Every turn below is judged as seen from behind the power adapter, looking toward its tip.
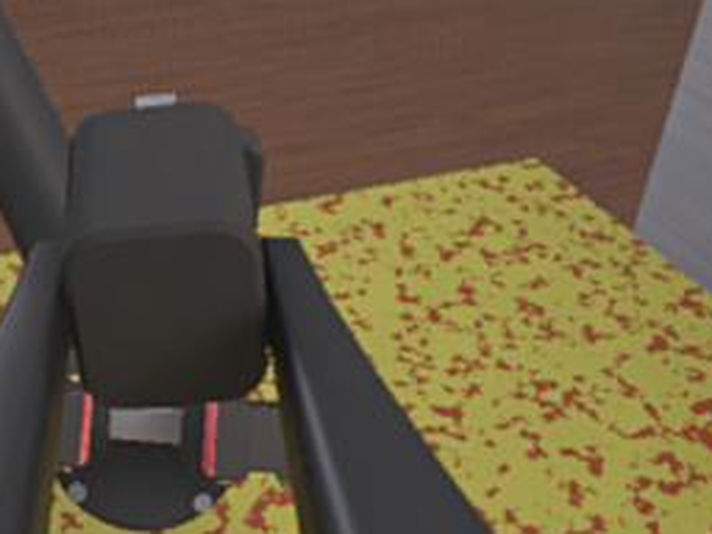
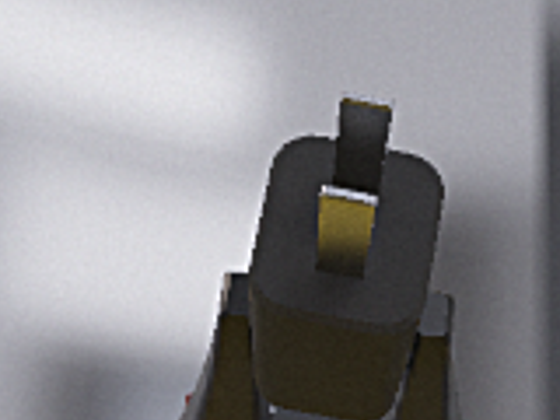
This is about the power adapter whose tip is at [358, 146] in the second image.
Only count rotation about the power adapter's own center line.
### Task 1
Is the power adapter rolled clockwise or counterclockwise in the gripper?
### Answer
counterclockwise
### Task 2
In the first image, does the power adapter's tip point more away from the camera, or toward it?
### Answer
away
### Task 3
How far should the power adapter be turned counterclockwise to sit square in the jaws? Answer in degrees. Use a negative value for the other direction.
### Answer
-5
